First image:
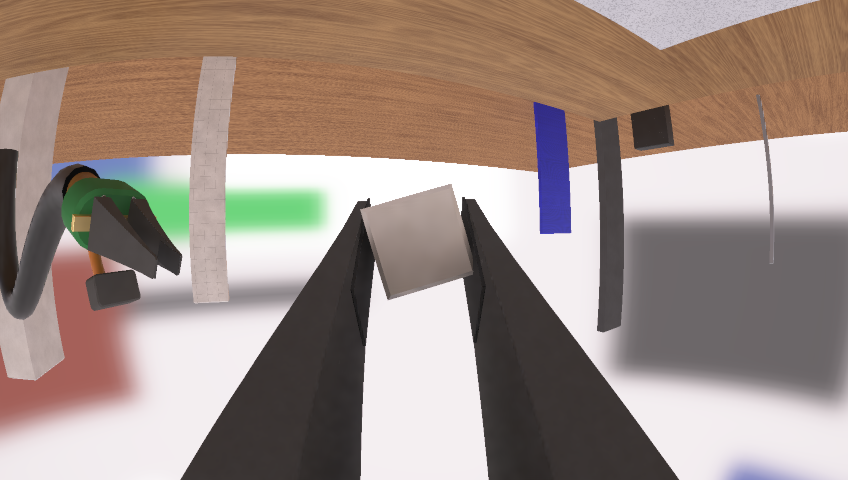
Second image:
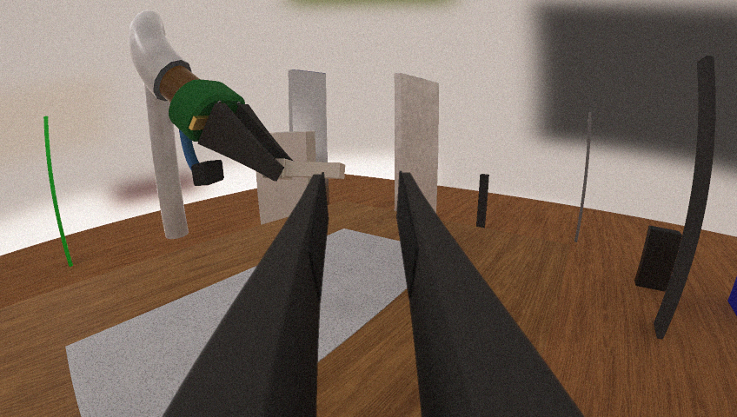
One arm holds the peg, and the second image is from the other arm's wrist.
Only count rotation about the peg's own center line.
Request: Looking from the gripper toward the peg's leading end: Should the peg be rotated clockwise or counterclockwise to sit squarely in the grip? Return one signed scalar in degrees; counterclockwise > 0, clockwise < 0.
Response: -15
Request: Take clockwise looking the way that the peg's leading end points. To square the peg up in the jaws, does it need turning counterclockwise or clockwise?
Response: clockwise
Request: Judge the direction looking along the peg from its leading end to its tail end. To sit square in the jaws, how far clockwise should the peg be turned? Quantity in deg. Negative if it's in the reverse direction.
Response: -15
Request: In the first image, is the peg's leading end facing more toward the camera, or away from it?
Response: away
